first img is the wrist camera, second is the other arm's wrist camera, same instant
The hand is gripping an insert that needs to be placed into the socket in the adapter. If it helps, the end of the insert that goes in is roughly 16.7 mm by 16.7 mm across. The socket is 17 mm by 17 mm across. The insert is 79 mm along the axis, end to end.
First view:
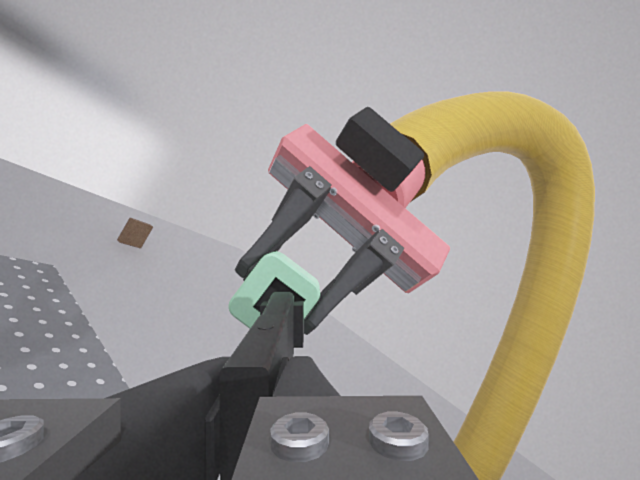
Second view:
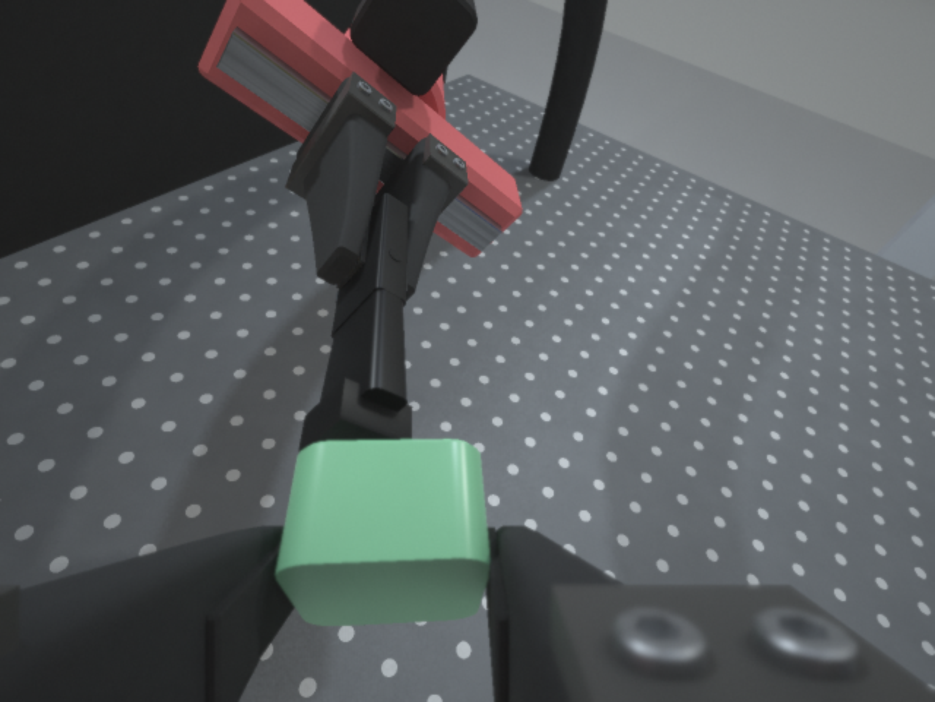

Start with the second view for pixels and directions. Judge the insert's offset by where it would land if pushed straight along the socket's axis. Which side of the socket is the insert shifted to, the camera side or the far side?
The far side, 3.4 mm.

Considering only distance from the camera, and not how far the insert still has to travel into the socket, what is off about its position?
It is too far from the camera

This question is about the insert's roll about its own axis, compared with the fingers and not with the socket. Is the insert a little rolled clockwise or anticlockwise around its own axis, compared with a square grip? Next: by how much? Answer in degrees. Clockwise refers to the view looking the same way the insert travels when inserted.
0 deg

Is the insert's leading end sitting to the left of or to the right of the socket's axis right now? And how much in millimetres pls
5.3 mm left

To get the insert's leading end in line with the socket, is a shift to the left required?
No

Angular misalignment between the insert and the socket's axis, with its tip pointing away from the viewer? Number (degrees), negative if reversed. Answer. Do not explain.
0
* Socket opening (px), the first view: [279, 303]
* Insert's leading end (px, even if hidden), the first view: [283, 320]
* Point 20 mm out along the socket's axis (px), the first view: [273, 313]
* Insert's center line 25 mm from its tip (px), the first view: [277, 339]
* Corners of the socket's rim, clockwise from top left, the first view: [275, 276], [306, 299], [283, 330], [252, 306]
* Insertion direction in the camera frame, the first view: [-0.02, -0.01, 1.00]
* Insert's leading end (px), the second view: [354, 449]
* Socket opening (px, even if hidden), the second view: [379, 483]
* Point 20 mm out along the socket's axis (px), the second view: [384, 398]
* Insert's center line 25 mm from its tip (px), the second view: [363, 357]
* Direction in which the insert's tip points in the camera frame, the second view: [0.06, 0.75, -0.66]
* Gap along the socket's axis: 9.2 mm
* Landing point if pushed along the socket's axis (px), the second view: [350, 491]
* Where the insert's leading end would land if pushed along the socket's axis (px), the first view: [285, 315]

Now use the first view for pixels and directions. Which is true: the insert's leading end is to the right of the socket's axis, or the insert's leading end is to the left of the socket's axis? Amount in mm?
2.8 mm right

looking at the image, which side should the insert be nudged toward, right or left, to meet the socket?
left

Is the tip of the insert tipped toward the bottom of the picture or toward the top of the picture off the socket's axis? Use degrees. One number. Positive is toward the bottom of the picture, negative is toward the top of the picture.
0
